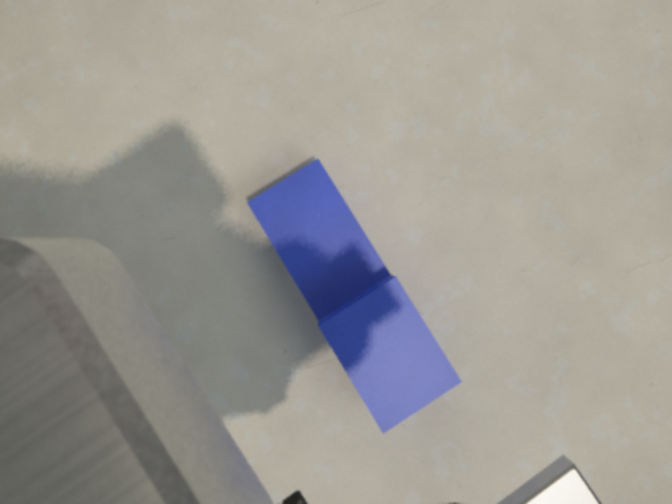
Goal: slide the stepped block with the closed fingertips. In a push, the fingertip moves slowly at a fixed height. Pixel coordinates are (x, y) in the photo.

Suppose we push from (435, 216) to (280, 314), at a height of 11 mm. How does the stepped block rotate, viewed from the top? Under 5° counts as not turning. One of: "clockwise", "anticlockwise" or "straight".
anticlockwise
